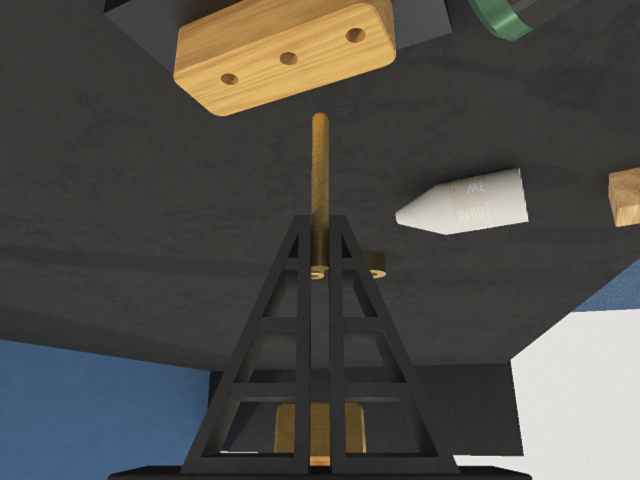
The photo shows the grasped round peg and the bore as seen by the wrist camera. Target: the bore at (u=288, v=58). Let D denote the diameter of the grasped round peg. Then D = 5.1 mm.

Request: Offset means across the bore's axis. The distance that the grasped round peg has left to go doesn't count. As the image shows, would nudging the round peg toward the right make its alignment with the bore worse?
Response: Yes
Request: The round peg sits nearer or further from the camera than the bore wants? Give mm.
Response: Further, 16.0 mm.
